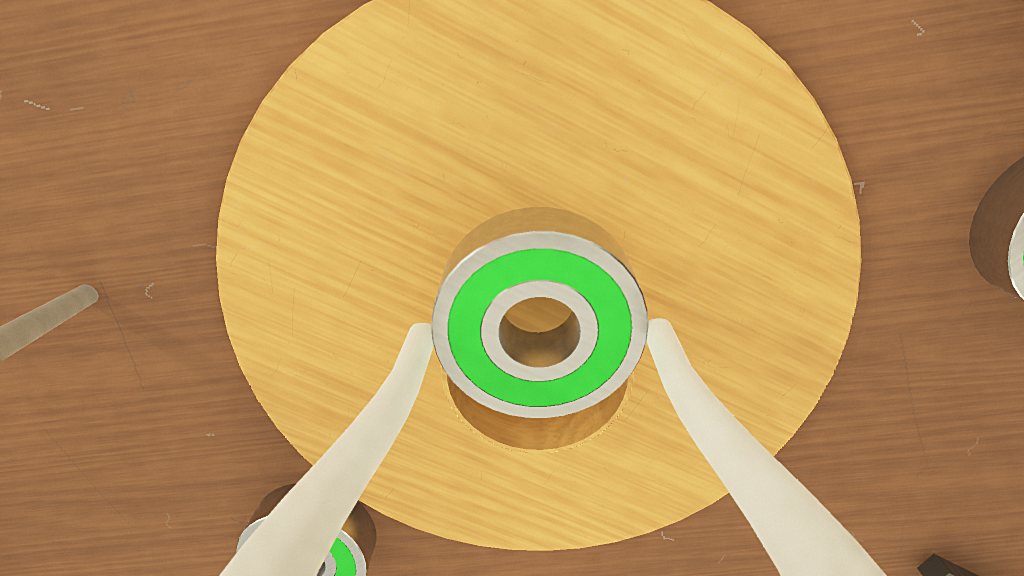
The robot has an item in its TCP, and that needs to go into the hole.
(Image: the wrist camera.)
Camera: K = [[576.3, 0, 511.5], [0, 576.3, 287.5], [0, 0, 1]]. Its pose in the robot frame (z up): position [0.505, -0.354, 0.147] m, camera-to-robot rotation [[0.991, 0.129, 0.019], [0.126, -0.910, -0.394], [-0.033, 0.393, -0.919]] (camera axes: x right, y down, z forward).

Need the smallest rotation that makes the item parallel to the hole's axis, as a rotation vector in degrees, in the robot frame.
[-3, -2, 0]

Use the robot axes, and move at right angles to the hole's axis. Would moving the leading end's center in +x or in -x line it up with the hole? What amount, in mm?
3.0 mm +x

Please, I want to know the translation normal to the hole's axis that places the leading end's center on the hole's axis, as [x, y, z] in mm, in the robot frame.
[3.0, -21.1, 0.0]

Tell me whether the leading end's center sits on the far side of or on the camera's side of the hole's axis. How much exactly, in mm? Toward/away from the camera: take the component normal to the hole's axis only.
21.3 mm to the camera's side

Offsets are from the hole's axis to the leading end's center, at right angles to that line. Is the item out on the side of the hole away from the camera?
No

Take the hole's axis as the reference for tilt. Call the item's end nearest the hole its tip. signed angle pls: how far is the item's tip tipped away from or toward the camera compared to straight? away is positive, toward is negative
-4°

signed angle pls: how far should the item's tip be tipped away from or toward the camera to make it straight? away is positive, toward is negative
+4°

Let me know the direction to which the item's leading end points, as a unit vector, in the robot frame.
[-0.03, 0.06, -1.00]

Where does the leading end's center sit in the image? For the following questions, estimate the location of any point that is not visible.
(537, 300)

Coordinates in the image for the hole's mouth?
(537, 376)

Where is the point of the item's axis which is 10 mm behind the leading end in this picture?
(538, 323)

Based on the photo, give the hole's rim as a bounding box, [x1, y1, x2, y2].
[446, 293, 627, 449]

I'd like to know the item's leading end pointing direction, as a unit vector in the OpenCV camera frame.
[0.01, -0.45, 0.89]

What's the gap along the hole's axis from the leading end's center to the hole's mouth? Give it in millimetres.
3.7 mm

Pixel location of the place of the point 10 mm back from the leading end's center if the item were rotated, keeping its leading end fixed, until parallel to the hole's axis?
(537, 321)

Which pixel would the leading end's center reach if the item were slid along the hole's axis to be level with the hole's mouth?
(537, 293)

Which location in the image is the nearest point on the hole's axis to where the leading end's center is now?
(537, 385)
